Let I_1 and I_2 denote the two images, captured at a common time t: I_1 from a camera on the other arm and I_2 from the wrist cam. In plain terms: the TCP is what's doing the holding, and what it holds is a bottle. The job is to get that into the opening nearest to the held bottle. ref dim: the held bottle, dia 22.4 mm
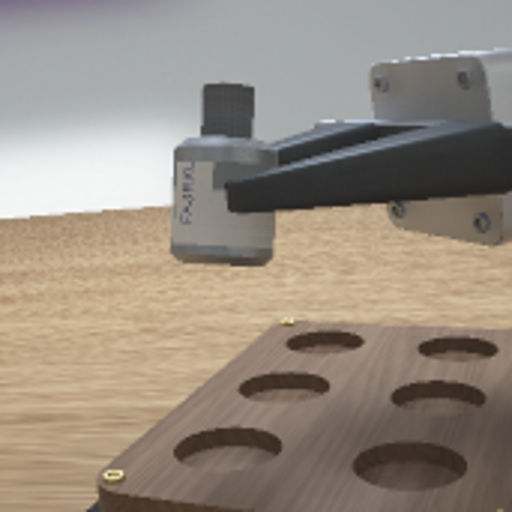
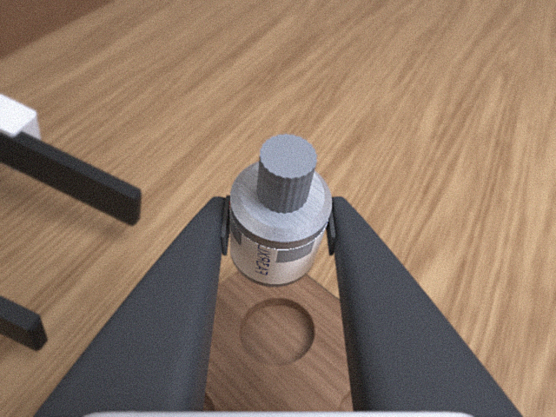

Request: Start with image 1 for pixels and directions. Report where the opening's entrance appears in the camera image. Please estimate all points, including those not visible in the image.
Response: (227, 448)
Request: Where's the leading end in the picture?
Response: (221, 264)
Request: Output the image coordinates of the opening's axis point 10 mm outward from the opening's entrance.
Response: (225, 407)
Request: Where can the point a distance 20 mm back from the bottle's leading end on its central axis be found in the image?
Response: (225, 171)
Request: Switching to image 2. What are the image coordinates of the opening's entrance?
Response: (277, 329)
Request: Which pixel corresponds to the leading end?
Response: (272, 251)
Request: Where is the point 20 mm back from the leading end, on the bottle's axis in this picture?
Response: (279, 208)
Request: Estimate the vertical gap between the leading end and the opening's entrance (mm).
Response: 43
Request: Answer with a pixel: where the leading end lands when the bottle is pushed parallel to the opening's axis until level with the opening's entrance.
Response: (276, 333)
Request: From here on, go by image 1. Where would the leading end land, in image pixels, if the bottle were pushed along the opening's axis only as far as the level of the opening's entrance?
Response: (233, 447)
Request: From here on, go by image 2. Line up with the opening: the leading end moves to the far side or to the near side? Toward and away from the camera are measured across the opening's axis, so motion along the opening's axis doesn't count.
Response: Far side
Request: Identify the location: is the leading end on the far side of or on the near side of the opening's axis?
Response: Near side
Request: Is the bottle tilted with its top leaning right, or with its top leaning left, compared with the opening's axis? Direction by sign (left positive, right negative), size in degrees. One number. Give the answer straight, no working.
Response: -6
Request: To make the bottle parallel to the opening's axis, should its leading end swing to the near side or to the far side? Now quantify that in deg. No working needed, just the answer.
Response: 11° to the near side
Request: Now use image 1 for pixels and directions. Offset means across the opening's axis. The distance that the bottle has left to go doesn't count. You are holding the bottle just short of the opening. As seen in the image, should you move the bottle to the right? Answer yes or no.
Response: No
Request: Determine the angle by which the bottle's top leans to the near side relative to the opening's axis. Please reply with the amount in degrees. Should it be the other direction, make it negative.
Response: -10
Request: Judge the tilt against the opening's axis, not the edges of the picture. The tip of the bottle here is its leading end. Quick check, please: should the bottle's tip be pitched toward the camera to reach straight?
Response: No
